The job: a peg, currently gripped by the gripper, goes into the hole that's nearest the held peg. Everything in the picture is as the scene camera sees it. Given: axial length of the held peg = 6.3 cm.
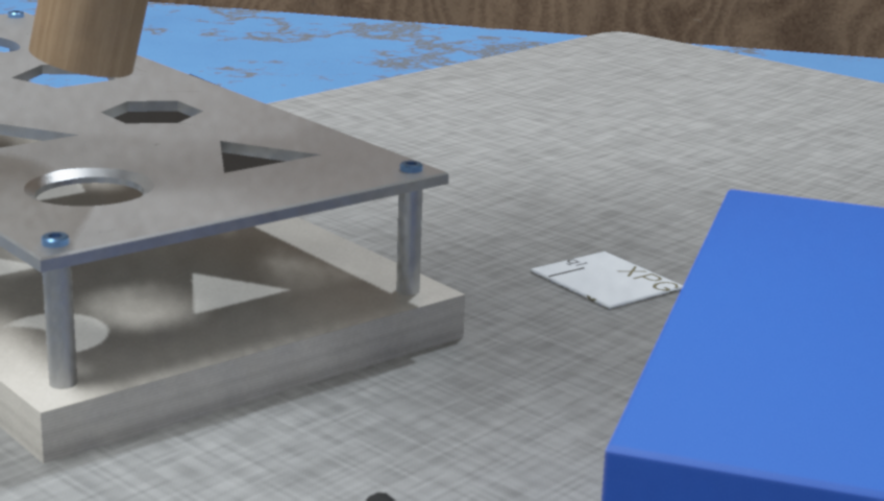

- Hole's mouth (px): (89, 186)
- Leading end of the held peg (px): (81, 59)
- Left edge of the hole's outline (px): (34, 188)
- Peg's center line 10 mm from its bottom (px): (91, 9)
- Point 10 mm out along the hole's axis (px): (87, 136)
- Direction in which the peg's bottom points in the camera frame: [-0.27, 0.90, 0.33]
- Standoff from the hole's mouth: 24.1 mm
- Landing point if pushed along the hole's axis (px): (87, 180)
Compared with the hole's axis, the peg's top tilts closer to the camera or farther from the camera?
Closer
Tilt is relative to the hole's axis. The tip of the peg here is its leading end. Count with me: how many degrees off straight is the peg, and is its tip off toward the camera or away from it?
3.6 degrees, away from the camera.
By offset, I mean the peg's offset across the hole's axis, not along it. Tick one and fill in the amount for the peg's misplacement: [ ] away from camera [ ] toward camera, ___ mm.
Away from camera, 4.1 mm
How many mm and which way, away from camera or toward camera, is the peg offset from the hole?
4.1 mm away from the camera.
